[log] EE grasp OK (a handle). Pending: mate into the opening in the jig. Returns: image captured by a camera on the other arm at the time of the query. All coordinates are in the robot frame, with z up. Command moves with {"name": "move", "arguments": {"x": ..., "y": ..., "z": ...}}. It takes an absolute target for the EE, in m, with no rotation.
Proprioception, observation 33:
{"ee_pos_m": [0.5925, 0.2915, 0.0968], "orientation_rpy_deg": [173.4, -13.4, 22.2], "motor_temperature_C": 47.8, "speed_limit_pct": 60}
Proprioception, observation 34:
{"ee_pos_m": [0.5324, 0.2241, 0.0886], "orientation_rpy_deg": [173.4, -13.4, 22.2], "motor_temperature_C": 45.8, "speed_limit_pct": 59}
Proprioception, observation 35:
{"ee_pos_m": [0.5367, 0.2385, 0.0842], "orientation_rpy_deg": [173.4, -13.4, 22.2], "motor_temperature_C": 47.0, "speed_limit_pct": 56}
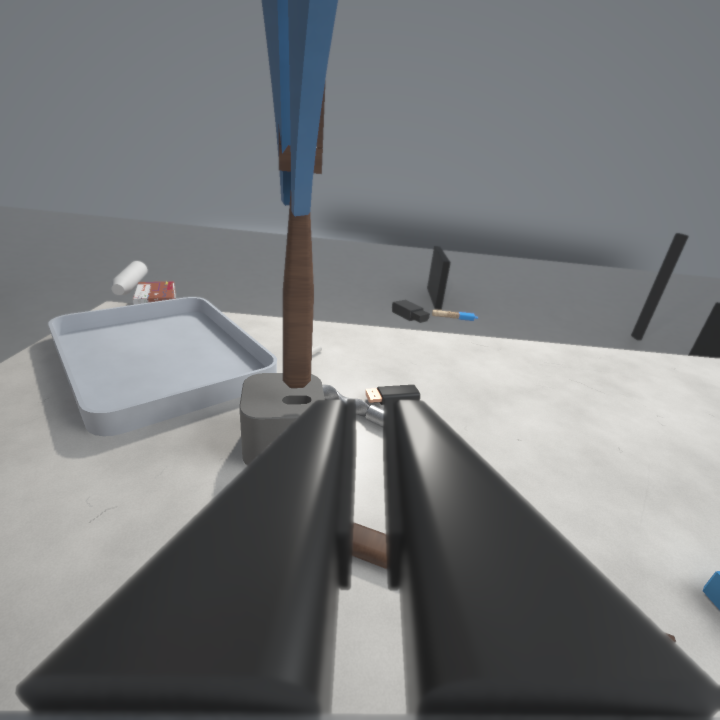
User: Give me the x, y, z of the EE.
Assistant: [0.5367, 0.2385, 0.0842]
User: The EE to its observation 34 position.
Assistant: {"name": "move", "arguments": {"x": 0.5324, "y": 0.2241, "z": 0.0886}}
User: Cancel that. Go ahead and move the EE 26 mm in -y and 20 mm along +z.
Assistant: {"name": "move", "arguments": {"x": 0.5367, "y": 0.2125, "z": 0.1042}}
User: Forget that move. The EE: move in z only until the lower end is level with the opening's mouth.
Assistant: {"name": "move", "arguments": {"x": 0.5367, "y": 0.2385, "z": 0.0731}}
